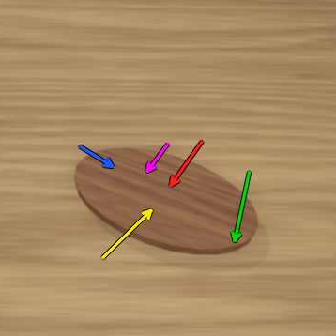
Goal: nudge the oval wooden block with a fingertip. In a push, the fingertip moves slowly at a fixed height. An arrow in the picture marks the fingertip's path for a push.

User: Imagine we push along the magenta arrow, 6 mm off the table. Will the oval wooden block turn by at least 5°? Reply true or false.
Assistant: true
